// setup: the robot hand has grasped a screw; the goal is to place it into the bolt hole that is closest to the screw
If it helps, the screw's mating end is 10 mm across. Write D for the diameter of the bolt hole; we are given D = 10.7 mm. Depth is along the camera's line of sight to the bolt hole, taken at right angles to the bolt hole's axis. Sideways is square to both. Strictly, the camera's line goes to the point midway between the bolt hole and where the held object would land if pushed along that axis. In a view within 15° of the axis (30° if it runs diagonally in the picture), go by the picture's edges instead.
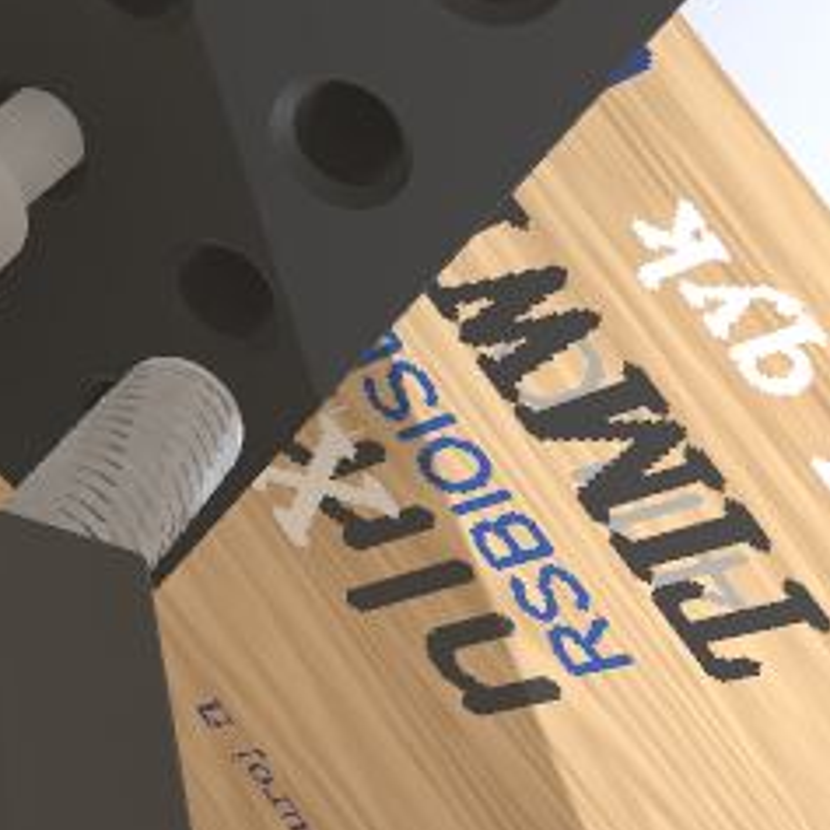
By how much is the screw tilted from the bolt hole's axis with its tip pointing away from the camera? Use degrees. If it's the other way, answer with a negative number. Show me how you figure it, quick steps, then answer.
Tip at (182, 415)
10 mm back along its center line: (123, 484)
If it were straight, that would be at (113, 496)
The difference has a component of 14.3 px nearer to the camera
At about 9.5 px/mm, that's 14.3 / 9.5 = 1.5 mm
Its rear end leans asin(1.5 / 10) = 9° that way, so its tip points further from the camera
=> 9
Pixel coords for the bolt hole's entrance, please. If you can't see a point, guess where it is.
(340, 141)
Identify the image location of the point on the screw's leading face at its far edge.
(148, 452)
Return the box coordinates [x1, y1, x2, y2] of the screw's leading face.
[123, 355, 244, 475]
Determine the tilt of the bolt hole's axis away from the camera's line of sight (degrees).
37°
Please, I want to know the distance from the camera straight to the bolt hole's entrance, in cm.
16.1 cm
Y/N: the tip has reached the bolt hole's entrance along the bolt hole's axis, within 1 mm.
no
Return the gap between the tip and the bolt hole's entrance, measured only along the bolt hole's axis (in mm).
39.9 mm
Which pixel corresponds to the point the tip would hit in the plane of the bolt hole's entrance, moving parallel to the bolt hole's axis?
(394, 168)
